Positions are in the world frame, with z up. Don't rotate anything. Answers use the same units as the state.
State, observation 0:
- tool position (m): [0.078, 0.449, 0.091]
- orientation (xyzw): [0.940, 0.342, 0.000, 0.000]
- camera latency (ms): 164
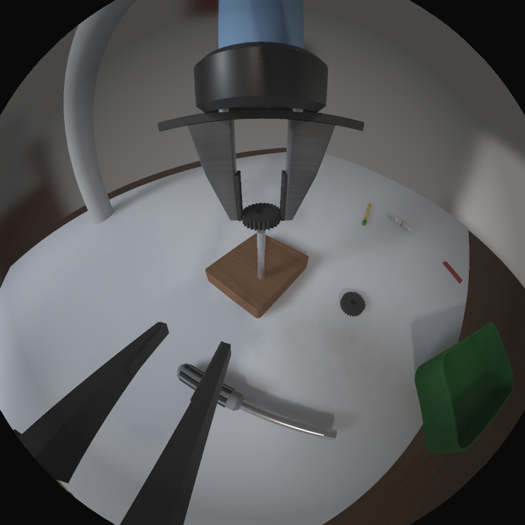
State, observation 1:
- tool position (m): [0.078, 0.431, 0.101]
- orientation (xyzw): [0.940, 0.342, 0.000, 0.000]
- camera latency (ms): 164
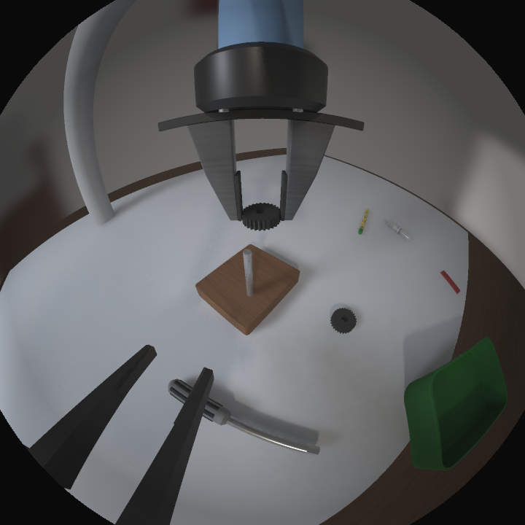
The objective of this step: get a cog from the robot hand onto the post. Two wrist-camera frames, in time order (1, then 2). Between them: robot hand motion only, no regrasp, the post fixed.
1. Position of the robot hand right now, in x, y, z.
[0.078, 0.431, 0.101]

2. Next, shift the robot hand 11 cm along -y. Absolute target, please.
[0.078, 0.321, 0.101]

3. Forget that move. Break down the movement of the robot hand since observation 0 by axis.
[0.000, -0.018, 0.010]
